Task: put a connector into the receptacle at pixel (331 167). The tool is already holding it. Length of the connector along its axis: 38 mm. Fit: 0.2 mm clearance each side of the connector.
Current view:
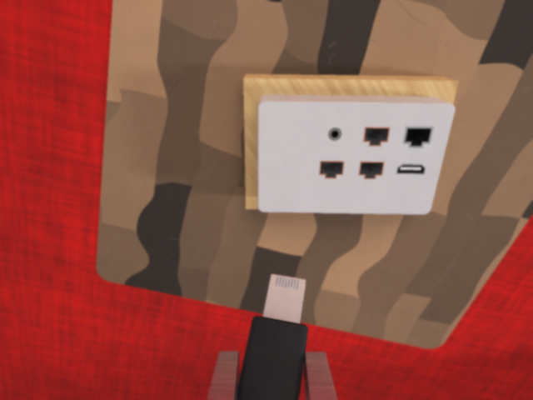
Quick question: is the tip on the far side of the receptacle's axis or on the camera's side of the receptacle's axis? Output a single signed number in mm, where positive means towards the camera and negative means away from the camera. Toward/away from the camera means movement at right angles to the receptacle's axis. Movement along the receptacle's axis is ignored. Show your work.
Tip at (288, 279), receptacle at (331, 167)
Gap along the axis ≈ 83.2 mm
Pushed straight in, it lands at (282, 183)
Its miss has a component of 3.5 px away from the camera
Scale that way ≈ 1.68 px/mm
Offset = 3.5 / 1.68 = 2.1 mm
Answer: -2.1

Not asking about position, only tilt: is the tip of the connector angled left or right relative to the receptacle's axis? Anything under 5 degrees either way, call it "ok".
Right

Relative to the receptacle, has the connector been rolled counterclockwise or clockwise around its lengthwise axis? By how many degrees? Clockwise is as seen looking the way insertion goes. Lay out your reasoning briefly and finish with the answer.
Across its tip, its midline runs from (272, 277) to (305, 282)
Matched to the receptacle, that would run from (272, 276) to (305, 282)
So it's rolled about 1° counterclockwise
Answer: Counterclockwise, 1 degree

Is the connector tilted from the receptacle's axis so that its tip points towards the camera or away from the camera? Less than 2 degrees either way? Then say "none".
Towards

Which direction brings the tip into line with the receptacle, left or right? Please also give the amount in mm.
Right, 28.3 mm

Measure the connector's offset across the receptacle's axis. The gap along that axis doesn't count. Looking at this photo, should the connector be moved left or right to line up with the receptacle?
It should be moved right.

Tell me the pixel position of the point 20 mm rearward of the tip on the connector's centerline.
(278, 340)

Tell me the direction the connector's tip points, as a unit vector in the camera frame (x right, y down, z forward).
[0.20, -0.83, 0.52]

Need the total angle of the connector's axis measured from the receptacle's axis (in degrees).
34 degrees
